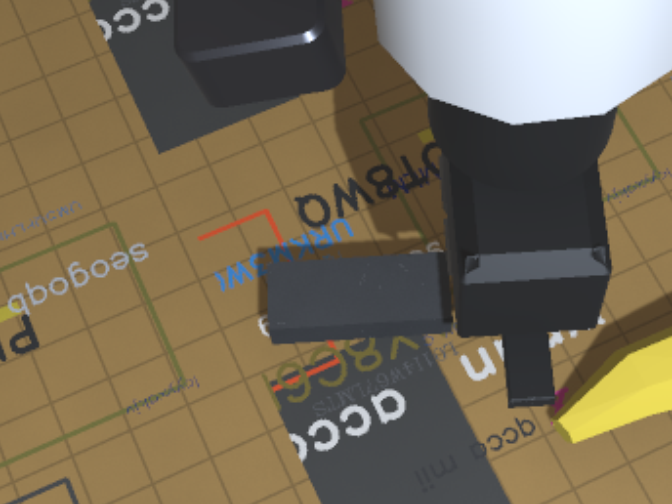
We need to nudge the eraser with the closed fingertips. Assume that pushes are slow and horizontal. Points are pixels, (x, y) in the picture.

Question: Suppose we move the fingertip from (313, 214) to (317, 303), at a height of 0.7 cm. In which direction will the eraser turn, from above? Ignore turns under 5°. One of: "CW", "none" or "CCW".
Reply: CCW

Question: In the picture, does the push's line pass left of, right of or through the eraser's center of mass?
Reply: Left of it

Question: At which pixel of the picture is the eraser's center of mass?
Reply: (359, 298)

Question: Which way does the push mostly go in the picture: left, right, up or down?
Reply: down
